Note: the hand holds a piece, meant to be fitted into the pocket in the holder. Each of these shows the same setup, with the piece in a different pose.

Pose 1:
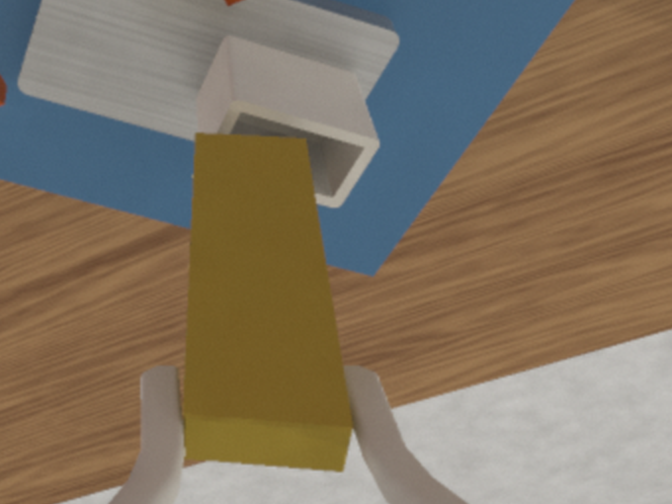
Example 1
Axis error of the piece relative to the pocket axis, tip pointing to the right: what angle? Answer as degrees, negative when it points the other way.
3
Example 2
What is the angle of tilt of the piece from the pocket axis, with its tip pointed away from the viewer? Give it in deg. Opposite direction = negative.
4
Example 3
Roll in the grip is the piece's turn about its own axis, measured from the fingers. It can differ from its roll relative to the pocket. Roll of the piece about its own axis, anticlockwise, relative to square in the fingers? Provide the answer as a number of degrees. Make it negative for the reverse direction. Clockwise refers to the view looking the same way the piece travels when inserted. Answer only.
0
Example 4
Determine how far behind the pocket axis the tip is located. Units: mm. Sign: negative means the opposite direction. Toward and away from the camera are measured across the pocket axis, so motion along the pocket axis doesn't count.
-7
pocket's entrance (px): (288, 156)
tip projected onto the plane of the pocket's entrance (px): (246, 141)

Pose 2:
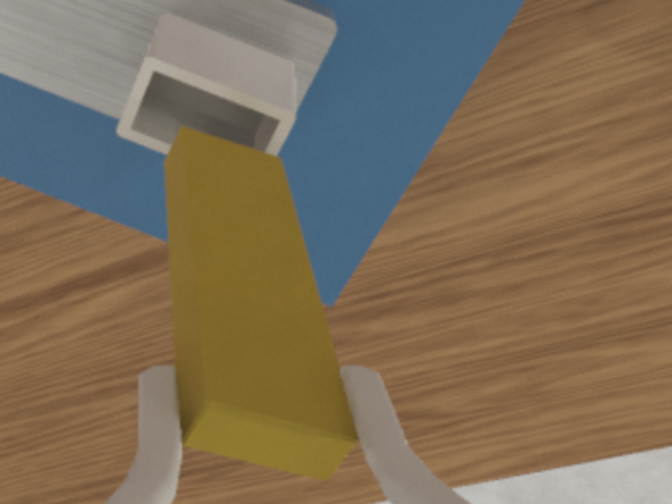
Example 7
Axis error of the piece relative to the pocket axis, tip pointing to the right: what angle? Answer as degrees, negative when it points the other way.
-10
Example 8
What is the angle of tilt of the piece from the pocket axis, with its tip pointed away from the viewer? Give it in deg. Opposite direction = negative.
-2
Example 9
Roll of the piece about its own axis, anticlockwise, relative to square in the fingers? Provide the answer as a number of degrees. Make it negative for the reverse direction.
-21
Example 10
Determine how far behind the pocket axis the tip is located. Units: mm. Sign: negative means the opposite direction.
6
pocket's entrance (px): (203, 124)
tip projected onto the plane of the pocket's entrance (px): (223, 148)

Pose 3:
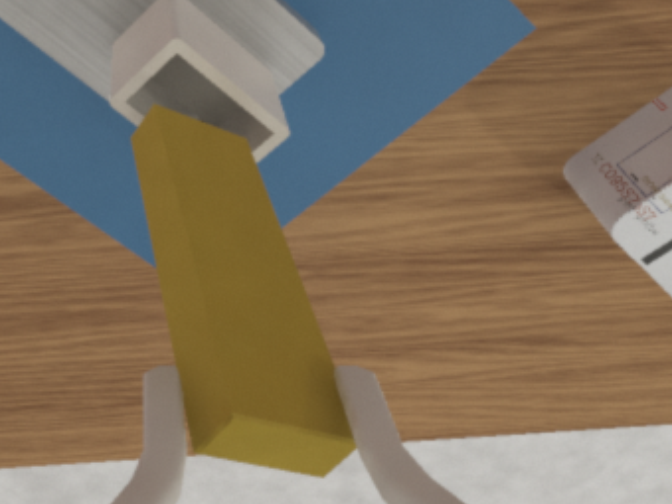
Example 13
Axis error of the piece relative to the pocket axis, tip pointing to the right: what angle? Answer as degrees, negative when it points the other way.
-7
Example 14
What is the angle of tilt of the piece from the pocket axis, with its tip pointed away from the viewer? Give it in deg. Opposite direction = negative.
-7
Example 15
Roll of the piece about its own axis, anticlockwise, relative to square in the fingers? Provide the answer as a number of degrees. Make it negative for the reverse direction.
-30
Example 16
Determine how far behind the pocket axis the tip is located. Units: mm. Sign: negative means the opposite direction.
3
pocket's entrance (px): (200, 117)
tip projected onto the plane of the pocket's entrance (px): (187, 128)

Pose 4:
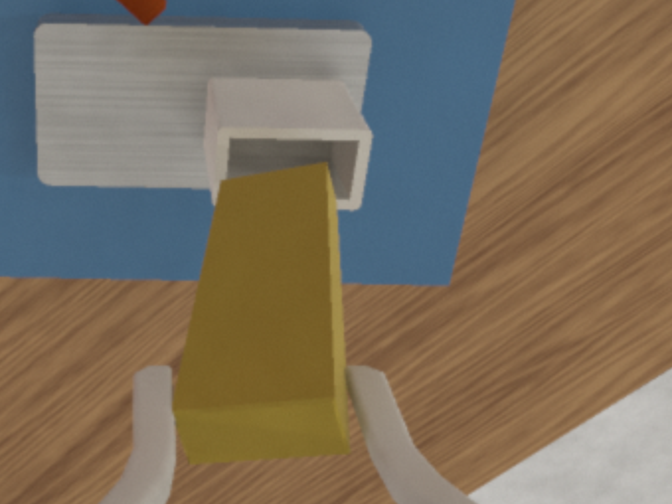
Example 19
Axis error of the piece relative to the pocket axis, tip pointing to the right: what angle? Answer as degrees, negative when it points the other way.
10
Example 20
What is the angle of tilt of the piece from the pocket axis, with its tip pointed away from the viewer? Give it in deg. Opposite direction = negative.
7
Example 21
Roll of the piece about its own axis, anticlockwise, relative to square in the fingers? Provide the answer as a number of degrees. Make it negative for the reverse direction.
17
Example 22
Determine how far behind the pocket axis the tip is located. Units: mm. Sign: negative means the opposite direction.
-2
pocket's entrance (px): (290, 169)
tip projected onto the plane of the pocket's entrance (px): (271, 168)

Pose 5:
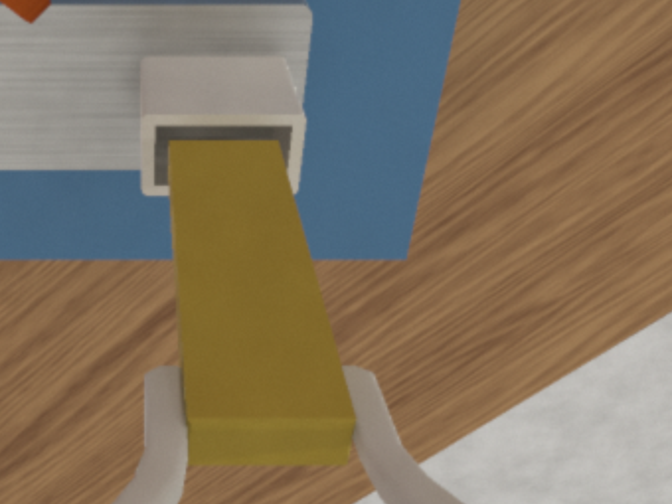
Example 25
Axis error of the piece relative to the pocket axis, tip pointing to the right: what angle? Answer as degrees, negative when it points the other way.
0
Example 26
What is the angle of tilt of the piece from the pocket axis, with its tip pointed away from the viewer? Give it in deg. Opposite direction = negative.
0
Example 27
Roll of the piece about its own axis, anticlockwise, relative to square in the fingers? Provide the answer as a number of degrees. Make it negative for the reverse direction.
0
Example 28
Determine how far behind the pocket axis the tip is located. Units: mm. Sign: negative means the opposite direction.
0
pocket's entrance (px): (221, 156)
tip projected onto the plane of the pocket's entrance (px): (221, 156)

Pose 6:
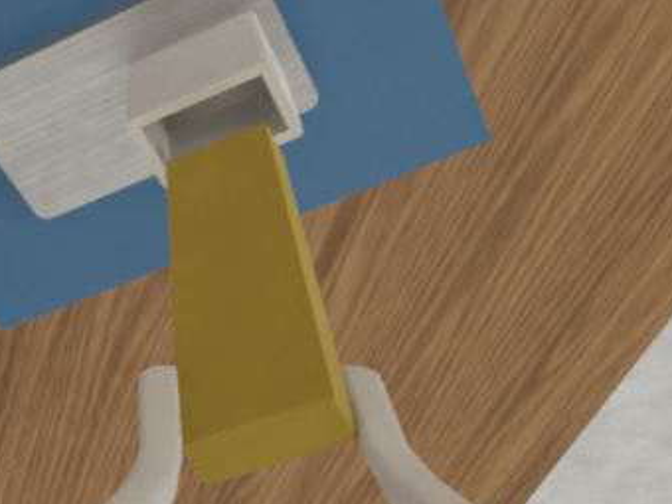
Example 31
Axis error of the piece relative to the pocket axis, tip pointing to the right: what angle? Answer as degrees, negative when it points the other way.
0
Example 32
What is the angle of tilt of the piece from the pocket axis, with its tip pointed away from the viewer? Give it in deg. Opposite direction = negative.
0
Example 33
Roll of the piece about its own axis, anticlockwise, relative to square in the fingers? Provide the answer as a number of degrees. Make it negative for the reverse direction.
27
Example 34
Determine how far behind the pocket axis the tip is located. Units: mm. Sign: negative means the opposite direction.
3
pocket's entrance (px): (214, 128)
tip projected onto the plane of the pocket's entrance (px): (220, 138)

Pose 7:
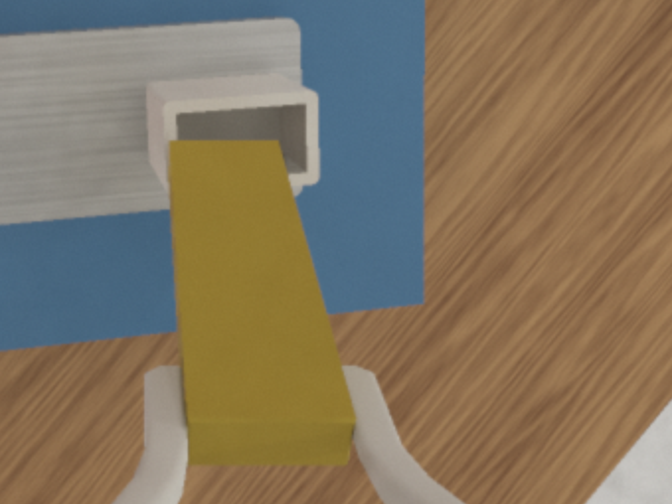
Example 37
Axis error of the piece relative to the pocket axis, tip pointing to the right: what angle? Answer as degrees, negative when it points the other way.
7
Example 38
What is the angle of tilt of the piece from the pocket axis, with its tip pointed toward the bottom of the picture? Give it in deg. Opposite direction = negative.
-20
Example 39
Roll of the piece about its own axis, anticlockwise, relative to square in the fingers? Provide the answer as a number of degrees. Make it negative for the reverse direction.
0
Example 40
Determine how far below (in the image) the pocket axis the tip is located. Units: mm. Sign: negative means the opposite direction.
3
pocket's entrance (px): (242, 143)
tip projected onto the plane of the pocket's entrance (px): (218, 154)

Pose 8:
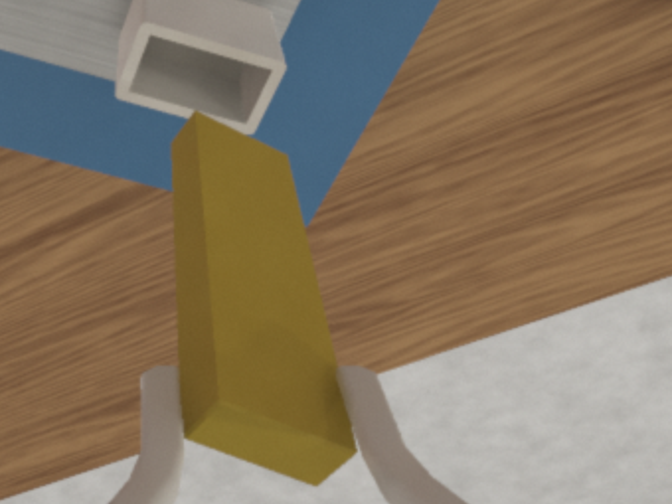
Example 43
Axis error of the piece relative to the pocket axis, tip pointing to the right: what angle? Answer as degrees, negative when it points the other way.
0
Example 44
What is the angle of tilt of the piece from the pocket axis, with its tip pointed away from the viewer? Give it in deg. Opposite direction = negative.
0
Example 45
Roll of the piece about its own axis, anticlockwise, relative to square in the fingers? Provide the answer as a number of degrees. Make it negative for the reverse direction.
-29
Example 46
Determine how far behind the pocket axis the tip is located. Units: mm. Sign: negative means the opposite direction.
8
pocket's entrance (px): (199, 80)
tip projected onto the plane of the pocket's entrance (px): (223, 102)
